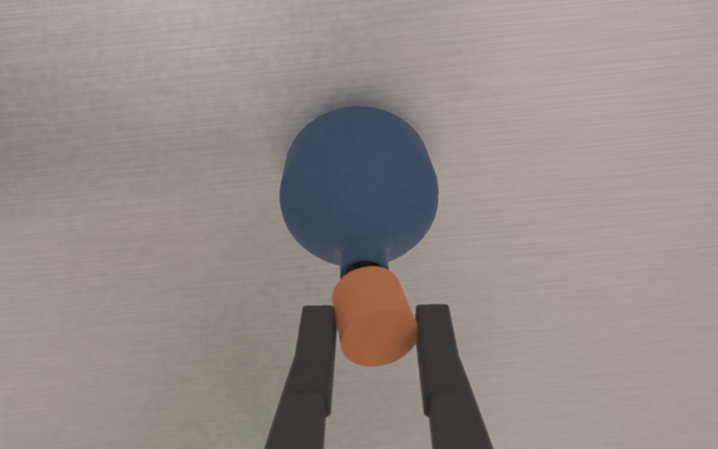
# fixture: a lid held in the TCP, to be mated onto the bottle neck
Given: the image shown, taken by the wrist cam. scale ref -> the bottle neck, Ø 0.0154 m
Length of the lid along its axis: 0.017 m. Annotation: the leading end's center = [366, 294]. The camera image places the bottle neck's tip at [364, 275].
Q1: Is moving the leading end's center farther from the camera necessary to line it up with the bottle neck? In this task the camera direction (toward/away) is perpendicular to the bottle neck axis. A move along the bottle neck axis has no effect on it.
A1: yes

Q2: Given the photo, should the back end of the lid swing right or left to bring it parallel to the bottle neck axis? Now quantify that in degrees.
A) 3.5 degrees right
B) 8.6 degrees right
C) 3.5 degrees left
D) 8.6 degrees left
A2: D

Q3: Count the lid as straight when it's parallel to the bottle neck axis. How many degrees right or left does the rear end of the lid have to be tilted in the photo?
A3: 8.6° left.
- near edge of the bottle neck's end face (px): [363, 256]
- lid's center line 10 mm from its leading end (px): [374, 319]
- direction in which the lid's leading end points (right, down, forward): [-0.18, -0.53, 0.83]
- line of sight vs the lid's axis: 43.0 degrees
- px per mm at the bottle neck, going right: 3.3

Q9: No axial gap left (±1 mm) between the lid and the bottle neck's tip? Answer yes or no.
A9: no
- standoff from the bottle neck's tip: 10.0 mm
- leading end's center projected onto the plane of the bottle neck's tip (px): [364, 270]
